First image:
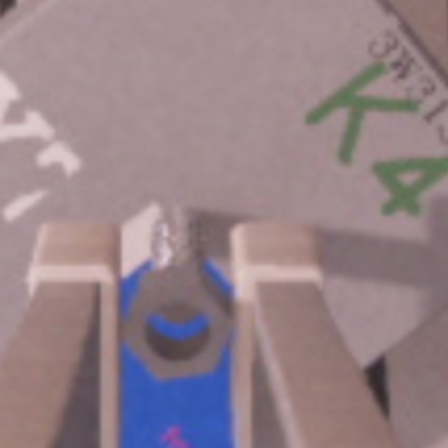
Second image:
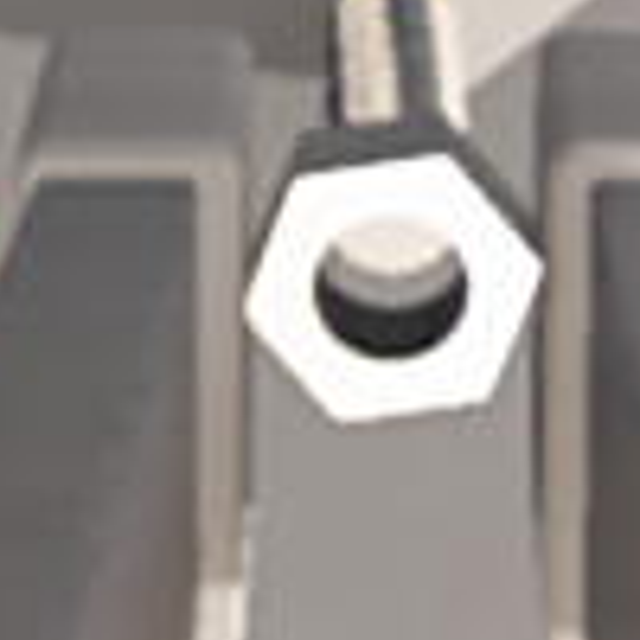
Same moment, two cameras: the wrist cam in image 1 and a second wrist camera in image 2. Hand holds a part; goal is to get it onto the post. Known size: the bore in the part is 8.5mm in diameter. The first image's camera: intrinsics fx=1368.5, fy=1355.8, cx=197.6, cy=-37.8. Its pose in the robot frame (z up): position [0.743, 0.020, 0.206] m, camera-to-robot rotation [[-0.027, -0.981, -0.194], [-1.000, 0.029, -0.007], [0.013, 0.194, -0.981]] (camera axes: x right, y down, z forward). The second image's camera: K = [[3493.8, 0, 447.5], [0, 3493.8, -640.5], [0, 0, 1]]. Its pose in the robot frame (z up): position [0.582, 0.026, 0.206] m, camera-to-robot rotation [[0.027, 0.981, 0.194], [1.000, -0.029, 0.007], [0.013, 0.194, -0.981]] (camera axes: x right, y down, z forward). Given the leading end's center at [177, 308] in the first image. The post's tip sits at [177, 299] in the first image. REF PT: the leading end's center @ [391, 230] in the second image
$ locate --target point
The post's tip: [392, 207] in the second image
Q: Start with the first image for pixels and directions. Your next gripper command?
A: It's lined up and straight, so push it straight on.
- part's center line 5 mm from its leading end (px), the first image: [177, 325]
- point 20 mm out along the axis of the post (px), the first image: [177, 371]
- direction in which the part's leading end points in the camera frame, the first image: [-0.01, -0.19, 0.98]
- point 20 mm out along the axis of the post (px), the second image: [390, 389]
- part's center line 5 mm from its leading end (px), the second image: [391, 273]
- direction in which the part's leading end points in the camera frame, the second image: [-0.01, -0.19, 0.98]
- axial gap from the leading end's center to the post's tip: 3 mm
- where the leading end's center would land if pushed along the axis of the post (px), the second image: [392, 207]
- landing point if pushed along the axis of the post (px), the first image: [177, 299]
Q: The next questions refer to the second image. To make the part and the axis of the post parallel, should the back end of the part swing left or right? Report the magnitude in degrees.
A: 0°
